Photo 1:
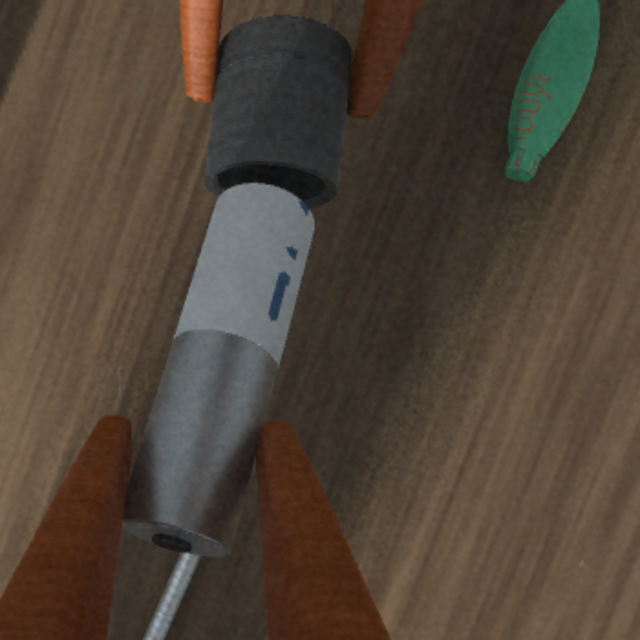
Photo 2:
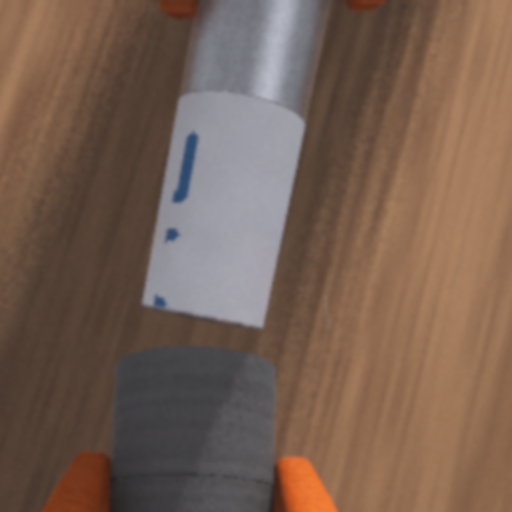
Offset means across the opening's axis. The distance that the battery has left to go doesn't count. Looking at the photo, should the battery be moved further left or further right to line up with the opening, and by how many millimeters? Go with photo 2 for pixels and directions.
Further left, 0.8 mm
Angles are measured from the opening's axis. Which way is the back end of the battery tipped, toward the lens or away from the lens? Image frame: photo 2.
Toward the lens
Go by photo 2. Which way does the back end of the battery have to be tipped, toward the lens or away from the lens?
Away from the lens
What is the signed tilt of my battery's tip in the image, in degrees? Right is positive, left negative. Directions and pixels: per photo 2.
-9°
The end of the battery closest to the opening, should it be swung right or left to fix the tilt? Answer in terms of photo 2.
It should be swung right.
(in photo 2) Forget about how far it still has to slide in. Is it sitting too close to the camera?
Yes
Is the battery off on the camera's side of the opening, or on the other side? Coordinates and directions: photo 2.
the camera's side
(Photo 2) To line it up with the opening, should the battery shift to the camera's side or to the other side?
the other side
